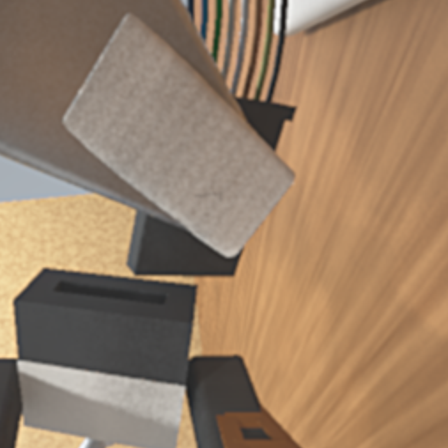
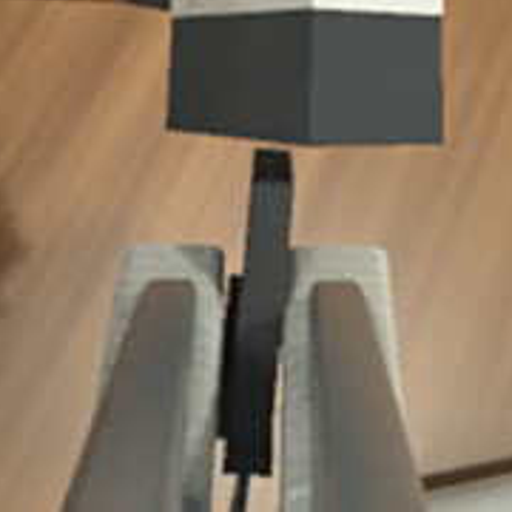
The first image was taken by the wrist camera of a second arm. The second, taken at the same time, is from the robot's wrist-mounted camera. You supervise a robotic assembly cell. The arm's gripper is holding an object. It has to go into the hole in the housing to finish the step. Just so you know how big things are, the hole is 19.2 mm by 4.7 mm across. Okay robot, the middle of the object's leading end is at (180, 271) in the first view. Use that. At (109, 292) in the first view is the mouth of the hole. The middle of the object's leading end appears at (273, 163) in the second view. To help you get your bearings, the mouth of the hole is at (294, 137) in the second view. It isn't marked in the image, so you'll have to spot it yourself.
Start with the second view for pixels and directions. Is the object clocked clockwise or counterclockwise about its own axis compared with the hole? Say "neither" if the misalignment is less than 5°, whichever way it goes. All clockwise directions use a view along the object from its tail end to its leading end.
Counterclockwise

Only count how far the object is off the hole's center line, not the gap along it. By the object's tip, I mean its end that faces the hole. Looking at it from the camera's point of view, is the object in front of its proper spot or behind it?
behind

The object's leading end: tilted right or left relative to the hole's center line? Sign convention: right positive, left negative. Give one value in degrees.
4

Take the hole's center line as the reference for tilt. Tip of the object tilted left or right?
Right

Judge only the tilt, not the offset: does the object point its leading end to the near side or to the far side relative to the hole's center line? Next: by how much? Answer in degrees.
6° to the near side

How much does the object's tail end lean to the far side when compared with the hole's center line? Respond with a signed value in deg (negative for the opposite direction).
6
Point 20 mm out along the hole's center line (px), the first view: (113, 170)
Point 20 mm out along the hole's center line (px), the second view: (288, 357)
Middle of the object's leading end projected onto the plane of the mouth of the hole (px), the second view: (274, 131)
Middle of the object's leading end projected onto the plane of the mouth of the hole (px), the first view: (178, 289)
